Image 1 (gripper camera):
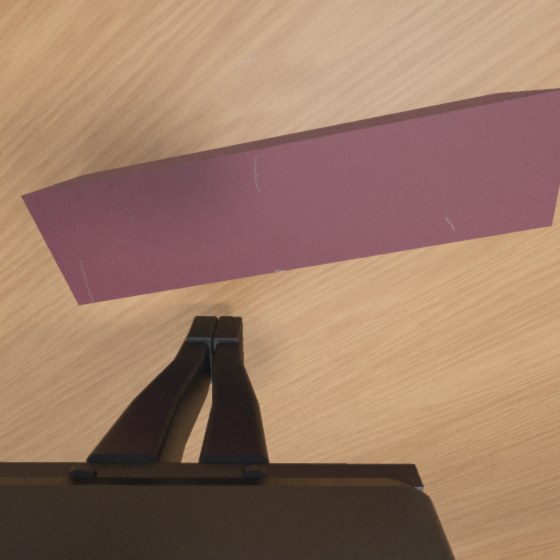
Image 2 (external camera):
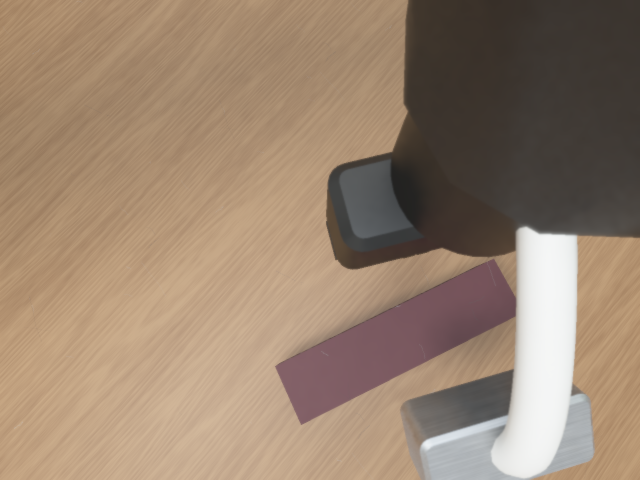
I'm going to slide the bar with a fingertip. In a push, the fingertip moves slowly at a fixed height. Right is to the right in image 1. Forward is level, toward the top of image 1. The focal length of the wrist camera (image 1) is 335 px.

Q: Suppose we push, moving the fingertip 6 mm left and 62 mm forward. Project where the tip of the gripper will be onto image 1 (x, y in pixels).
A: (184, 170)

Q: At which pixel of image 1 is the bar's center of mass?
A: (291, 197)

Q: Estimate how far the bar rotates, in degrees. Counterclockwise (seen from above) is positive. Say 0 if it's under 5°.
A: -31
